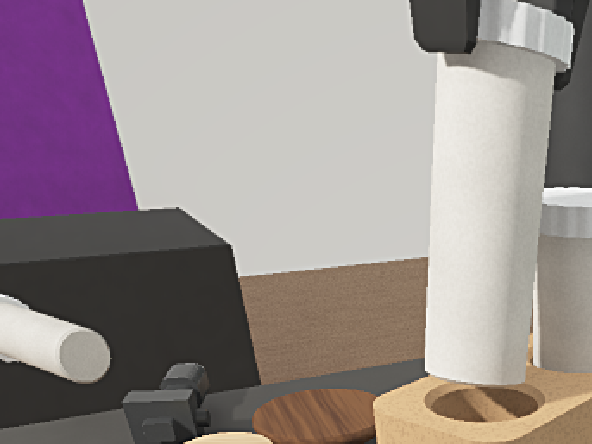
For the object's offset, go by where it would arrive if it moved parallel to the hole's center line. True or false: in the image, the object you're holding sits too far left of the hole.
True
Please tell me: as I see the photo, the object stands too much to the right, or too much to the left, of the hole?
Too much to the left
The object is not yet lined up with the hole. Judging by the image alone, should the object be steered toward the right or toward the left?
Toward the right
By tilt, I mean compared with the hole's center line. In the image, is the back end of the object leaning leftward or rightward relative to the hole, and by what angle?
Rightward, 7°
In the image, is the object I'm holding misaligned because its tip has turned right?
No
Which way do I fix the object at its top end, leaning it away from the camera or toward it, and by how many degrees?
Toward the camera, 9°
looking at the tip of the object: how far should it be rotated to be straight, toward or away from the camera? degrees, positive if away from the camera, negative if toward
+9°
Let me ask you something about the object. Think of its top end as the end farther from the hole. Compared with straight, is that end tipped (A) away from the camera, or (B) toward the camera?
A
